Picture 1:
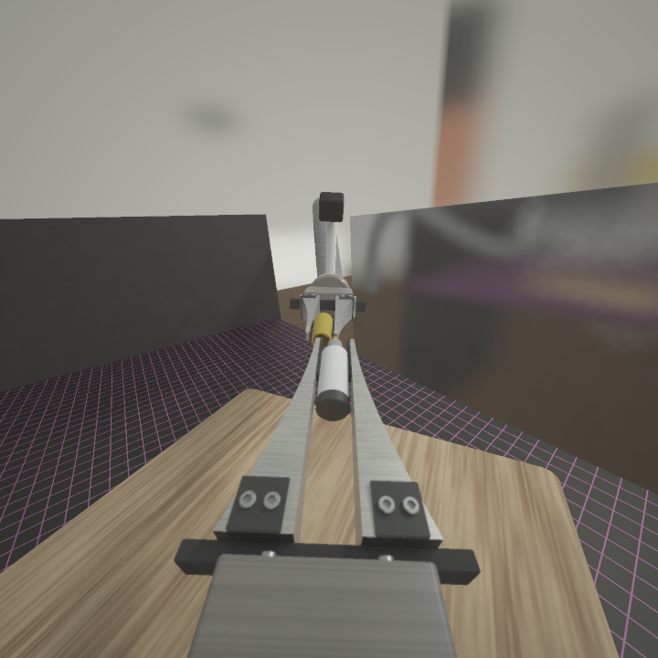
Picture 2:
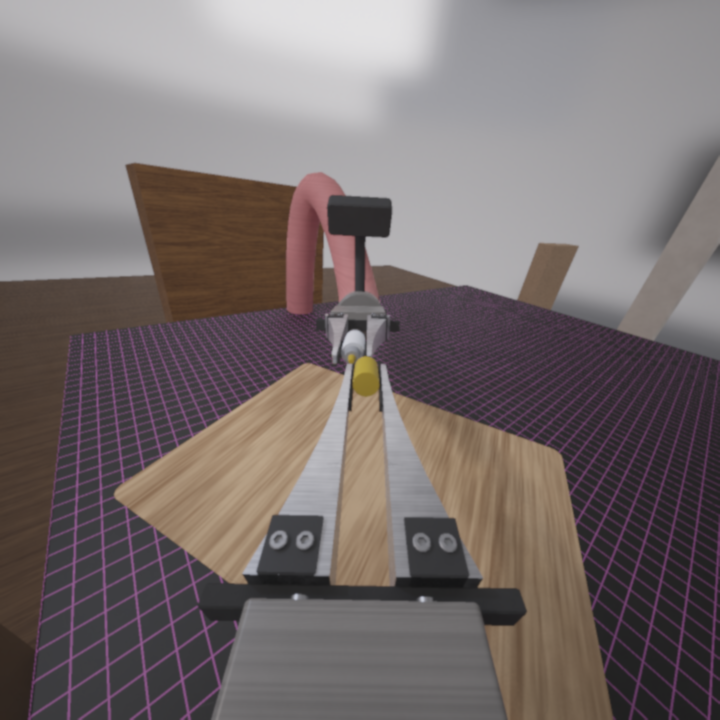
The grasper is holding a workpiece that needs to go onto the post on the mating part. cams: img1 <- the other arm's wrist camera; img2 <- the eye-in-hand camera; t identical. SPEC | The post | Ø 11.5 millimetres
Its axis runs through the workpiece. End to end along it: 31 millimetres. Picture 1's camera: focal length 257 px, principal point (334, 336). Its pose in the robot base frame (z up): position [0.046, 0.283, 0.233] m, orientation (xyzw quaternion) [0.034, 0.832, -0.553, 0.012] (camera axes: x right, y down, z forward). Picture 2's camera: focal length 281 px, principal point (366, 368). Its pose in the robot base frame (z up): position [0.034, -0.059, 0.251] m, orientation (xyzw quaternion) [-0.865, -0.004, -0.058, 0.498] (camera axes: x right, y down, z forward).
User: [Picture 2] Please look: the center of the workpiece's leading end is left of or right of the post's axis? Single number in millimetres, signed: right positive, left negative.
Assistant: 10.5

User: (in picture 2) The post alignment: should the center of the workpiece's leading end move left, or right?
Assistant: Left

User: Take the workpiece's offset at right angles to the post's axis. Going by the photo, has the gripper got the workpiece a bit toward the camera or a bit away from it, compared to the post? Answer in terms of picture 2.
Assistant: A bit away from the camera, 2.6 mm.

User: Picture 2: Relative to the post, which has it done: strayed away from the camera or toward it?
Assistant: away
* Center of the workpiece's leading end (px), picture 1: (321, 341)
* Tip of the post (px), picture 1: (335, 338)
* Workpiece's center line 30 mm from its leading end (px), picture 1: (323, 321)
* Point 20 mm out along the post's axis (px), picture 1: (335, 324)
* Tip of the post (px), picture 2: (351, 361)
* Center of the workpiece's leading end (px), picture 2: (366, 367)
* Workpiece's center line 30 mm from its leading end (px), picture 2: (366, 384)
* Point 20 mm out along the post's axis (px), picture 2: (349, 371)
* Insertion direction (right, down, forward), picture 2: [0.01, -0.33, 0.94]
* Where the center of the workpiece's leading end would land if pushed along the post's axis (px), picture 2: (366, 367)
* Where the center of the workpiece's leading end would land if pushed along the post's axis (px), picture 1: (321, 341)
